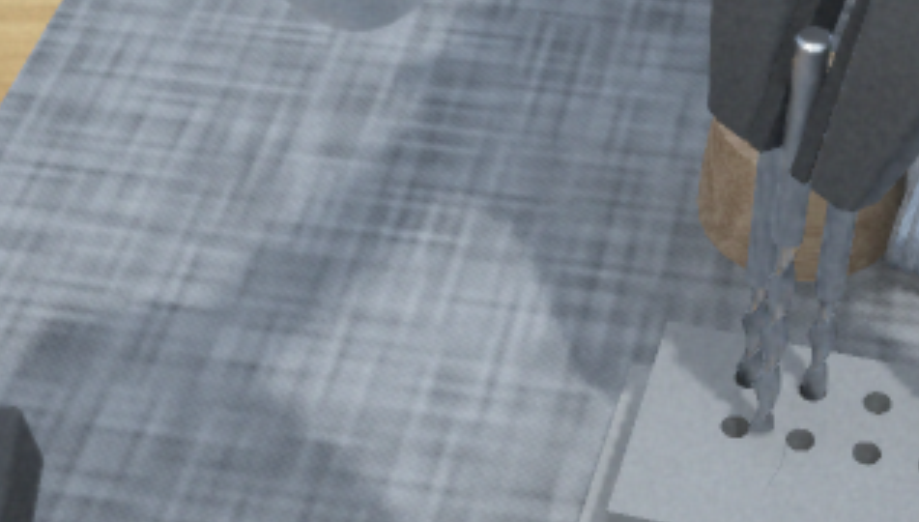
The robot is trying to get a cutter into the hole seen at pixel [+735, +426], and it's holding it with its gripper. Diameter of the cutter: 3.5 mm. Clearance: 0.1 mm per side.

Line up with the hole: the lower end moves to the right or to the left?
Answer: left
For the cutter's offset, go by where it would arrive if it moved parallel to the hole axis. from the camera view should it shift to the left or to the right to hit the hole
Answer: to the left
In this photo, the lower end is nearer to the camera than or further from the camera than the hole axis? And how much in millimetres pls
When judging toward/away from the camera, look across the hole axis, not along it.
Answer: nearer, 0.7 mm
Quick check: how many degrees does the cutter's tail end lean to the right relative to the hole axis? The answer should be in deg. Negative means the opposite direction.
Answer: 0
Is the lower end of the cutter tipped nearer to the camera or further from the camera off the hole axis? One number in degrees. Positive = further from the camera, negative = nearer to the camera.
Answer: 0
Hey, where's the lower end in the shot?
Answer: (760, 427)
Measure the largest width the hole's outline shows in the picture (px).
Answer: 29 px
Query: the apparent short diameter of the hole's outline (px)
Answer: 23 px
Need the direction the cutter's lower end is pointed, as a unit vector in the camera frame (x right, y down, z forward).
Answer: [0.01, 0.57, 0.82]
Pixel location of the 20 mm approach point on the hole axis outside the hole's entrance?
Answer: (746, 319)
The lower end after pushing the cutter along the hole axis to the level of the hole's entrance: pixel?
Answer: (760, 433)
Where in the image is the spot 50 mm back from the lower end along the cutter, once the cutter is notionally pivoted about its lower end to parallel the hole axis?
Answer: (800, 114)
